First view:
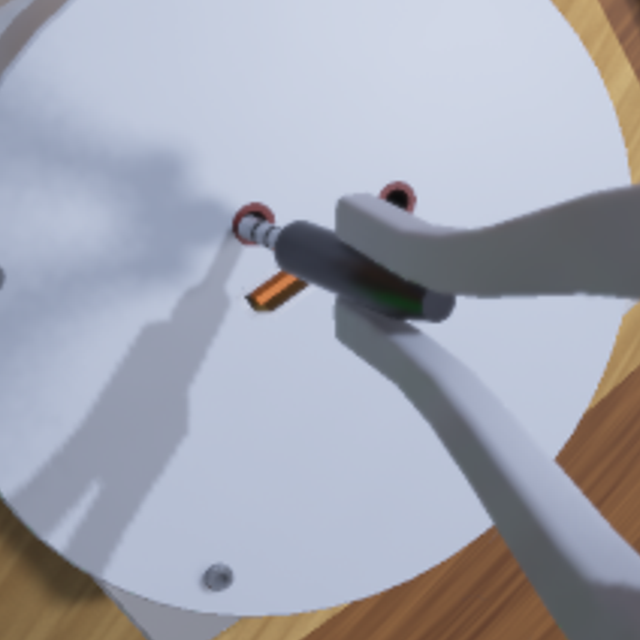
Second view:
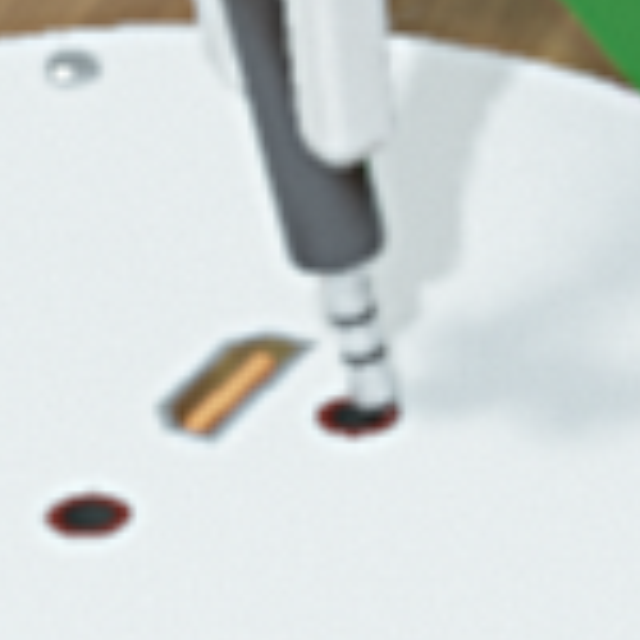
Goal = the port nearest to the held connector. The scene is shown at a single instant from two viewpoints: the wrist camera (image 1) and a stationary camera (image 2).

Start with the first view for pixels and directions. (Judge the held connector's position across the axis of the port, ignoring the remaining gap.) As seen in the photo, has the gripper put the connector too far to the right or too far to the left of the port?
It has put it too far to the left.
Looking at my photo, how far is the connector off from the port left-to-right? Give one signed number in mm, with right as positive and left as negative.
-1.5 mm
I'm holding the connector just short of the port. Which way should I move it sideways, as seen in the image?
Right.
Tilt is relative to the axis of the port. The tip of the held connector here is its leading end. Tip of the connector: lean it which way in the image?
Right
